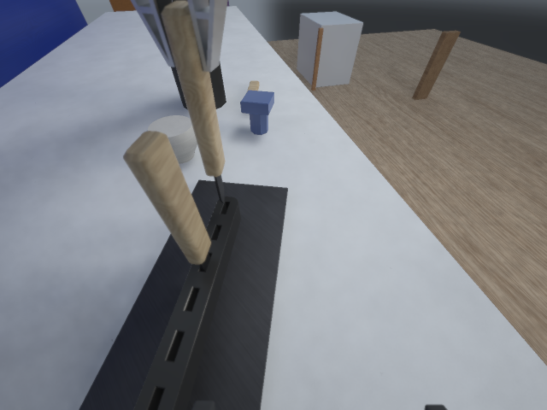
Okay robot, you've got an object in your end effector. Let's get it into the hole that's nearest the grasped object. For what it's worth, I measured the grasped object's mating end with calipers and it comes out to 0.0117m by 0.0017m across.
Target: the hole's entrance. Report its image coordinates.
[225, 207]
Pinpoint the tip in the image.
[223, 201]
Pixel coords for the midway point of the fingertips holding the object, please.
[194, 65]
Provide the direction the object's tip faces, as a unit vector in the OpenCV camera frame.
[-0.03, 0.64, 0.77]
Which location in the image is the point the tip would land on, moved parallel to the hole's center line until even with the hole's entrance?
[226, 211]
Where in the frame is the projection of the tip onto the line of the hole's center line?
[222, 196]
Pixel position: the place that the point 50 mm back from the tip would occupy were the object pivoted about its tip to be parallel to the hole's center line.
[209, 149]
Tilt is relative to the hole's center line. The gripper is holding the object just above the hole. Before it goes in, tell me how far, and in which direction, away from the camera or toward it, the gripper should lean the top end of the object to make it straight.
2 degrees, away from the camera
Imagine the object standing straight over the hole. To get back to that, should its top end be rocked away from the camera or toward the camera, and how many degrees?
Away from the camera, 2 degrees.
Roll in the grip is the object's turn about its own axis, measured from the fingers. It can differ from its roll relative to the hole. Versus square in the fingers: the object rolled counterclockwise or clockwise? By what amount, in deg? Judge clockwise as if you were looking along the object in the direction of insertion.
Counterclockwise, 14 degrees
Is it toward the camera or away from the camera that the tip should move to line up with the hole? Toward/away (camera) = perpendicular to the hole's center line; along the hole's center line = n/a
Away
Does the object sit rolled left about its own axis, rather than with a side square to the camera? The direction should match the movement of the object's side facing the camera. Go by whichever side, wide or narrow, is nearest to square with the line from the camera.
Yes
